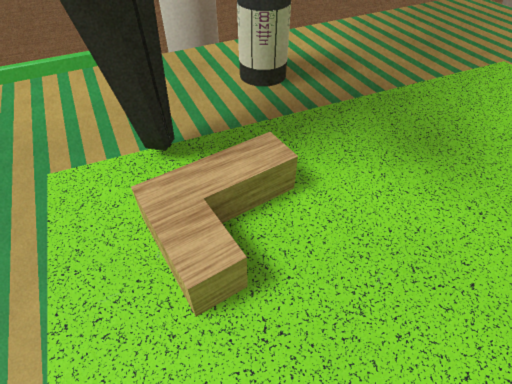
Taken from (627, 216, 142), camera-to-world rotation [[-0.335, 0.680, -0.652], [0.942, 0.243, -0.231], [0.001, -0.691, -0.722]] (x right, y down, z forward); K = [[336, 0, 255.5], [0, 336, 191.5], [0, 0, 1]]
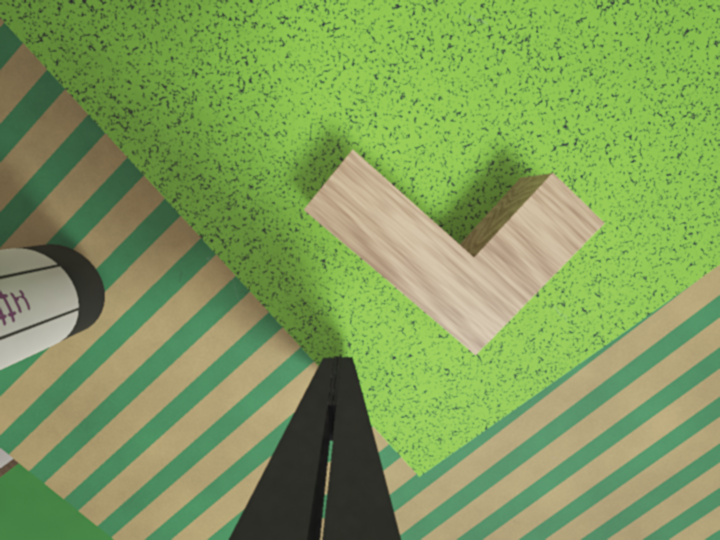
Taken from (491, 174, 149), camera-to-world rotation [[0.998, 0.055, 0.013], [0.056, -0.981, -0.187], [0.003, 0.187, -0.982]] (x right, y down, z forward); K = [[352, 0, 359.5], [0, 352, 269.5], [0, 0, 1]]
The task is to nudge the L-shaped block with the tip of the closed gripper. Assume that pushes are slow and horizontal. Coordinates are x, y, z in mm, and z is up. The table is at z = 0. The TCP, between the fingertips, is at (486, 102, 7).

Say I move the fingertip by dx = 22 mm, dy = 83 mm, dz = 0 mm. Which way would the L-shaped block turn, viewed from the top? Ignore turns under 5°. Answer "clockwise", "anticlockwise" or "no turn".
clockwise

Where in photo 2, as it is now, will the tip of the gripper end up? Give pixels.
(405, 176)

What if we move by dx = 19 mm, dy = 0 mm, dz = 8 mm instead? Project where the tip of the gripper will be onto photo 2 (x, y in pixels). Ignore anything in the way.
(384, 382)
